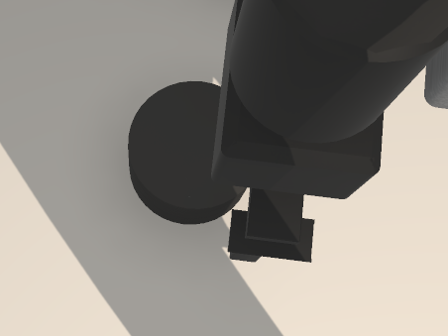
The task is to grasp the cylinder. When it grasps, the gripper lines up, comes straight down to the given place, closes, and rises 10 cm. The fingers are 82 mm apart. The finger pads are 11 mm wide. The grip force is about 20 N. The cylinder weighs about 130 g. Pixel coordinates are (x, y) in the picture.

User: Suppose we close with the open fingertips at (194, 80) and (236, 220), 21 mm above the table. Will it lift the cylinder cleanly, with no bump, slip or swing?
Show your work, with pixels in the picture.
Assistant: Way in: clear.
The fingers overlap it by 17 mm from their tips.
Width at the pads: 67 mm
Once gripped, the pads press on it about 10° from head-on.
Weight: about 130 g
Center of mass: (192, 155), 13 mm horizontally from the middle of where it's gripped
The pads can hold that.
Answer: Yes.
